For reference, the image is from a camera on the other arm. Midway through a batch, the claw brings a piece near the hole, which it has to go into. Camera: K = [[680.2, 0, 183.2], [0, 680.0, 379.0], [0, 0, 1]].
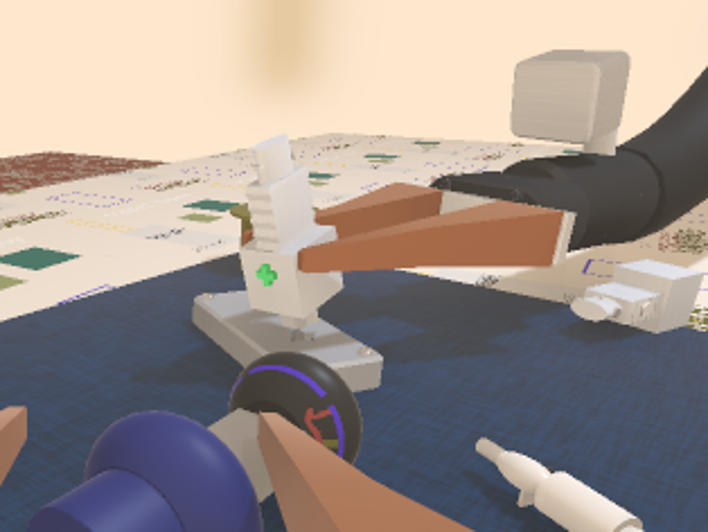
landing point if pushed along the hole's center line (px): (299, 335)
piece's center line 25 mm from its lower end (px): (290, 261)
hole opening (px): (299, 335)

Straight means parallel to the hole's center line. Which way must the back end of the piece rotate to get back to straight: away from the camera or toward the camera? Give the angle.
Away from the camera, 9°

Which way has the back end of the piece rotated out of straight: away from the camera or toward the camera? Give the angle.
Toward the camera, 9°
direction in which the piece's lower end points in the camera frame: [0.24, 0.83, 0.51]

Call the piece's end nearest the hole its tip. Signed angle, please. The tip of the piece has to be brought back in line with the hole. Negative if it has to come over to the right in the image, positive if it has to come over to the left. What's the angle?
12°

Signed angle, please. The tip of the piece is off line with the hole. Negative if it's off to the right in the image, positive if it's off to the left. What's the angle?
-12°
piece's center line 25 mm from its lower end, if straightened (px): (306, 257)
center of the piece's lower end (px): (300, 322)
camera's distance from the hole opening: 26.6 cm

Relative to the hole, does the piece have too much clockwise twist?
No.

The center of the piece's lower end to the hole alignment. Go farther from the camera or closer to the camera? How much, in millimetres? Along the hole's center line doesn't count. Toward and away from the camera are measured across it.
Can't tell exactly from this view: probably between 7 mm closer and 4 mm farther. A closer look or another angle would help.
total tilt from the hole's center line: 15°
